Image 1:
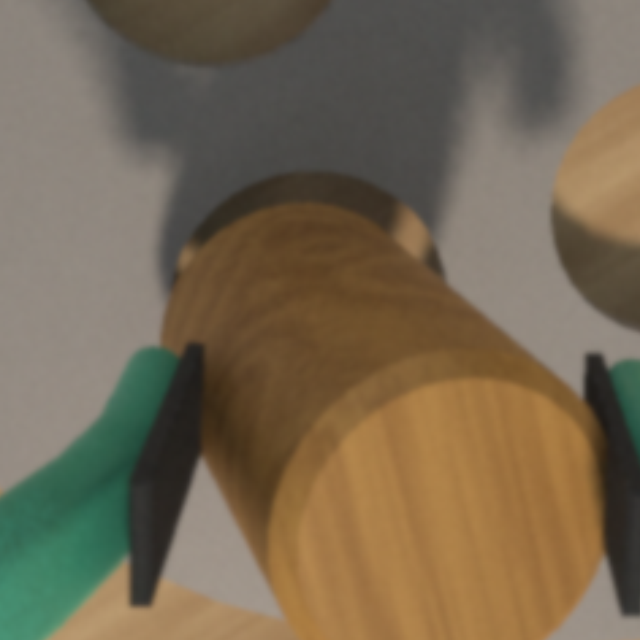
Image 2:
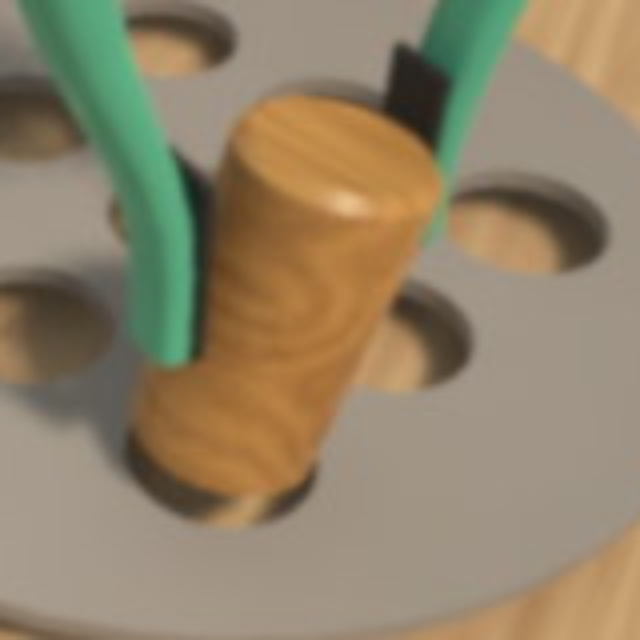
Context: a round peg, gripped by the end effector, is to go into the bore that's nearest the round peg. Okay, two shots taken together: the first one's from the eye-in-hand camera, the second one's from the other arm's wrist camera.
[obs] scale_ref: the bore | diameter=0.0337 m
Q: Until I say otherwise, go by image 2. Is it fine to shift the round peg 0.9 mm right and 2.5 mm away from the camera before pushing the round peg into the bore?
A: No. Swing the round peg's rear end 8.3° left and 8.3° toward the camera, pivoting on its tip. Then make that move, and slide it straight in.
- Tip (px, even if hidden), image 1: [292, 330]
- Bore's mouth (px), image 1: [310, 305]
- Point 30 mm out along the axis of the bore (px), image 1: [326, 392]
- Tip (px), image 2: [217, 440]
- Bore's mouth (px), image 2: [220, 454]
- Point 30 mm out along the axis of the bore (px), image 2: [249, 326]
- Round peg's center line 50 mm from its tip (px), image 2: [324, 188]
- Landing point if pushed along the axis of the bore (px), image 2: [212, 463]
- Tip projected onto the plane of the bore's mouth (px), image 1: [290, 314]
